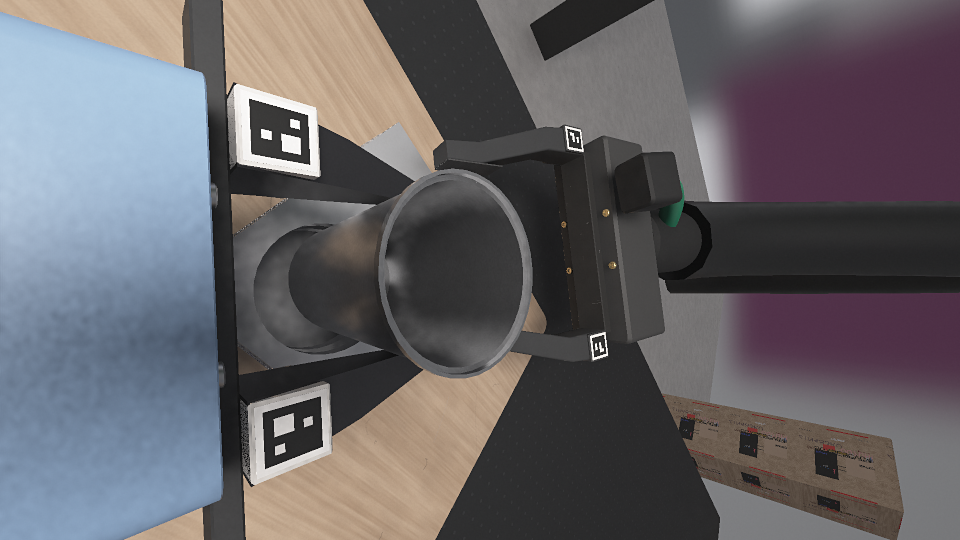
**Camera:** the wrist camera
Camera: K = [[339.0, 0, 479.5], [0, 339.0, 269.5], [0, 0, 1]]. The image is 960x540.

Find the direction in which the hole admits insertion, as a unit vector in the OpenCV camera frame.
[-0.71, 0.04, 0.70]
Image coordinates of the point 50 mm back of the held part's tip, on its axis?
(410, 275)
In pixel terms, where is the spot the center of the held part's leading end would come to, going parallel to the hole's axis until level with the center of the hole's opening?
(343, 278)
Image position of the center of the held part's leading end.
(344, 278)
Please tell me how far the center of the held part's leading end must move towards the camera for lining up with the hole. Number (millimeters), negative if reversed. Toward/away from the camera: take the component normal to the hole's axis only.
+6
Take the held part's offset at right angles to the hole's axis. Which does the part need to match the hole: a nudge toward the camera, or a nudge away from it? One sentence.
It needs a nudge toward the camera.
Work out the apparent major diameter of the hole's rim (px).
135 px
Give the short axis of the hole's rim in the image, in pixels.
130 px
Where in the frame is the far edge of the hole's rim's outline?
(387, 286)
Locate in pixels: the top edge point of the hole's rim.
(328, 223)
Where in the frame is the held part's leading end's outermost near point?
(288, 279)
